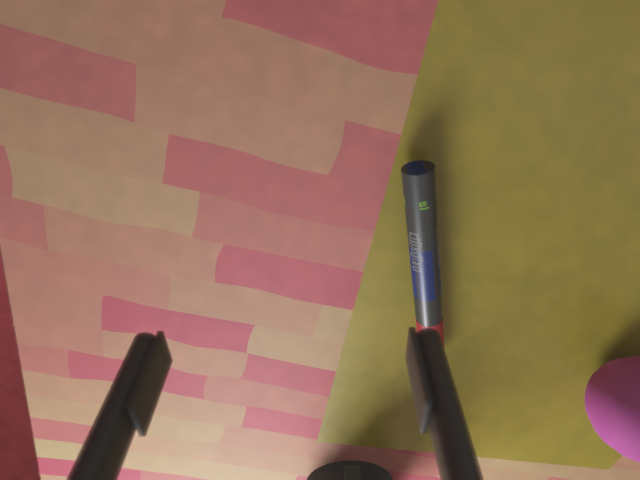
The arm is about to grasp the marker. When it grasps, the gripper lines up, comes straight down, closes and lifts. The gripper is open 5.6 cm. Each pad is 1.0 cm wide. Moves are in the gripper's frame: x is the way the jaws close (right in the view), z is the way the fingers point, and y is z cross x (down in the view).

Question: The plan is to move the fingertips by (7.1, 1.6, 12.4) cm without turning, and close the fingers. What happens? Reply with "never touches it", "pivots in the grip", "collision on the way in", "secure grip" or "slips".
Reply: secure grip

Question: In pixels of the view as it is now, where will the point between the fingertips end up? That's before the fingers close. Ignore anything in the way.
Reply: (452, 171)

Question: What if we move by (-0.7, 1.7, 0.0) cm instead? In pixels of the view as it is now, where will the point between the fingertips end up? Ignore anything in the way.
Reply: (264, 391)

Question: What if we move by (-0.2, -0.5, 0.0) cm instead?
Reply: (276, 328)
